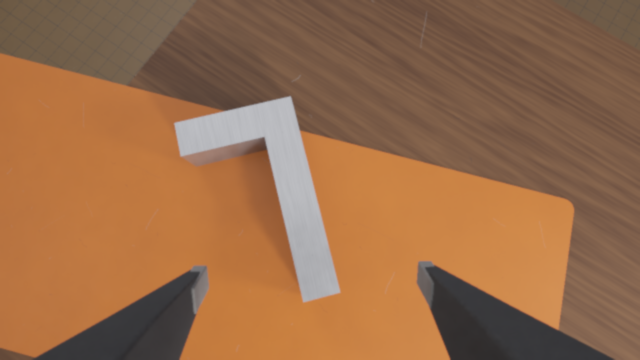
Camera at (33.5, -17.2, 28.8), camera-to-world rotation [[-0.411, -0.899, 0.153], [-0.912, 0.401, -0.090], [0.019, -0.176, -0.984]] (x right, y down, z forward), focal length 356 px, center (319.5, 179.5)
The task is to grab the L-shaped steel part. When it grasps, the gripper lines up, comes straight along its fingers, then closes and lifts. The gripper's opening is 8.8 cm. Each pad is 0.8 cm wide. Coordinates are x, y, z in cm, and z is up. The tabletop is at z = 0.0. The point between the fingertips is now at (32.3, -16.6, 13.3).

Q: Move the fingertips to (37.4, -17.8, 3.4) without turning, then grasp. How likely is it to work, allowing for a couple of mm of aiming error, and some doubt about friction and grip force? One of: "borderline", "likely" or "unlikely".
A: unlikely

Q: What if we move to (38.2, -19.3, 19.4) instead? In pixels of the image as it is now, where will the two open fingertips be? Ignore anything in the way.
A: (159, 60) and (466, 58)

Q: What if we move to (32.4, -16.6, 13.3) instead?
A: (207, 274) and (415, 270)

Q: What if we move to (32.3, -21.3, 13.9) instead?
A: (310, 229) and (520, 226)

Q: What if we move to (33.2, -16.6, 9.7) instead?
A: (222, 255) and (390, 252)

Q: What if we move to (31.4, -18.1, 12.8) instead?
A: (251, 280) and (453, 276)

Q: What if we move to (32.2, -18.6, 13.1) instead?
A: (252, 259) and (455, 255)

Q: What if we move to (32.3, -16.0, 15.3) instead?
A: (175, 289) and (417, 284)

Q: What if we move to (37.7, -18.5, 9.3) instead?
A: (224, 164) and (382, 162)
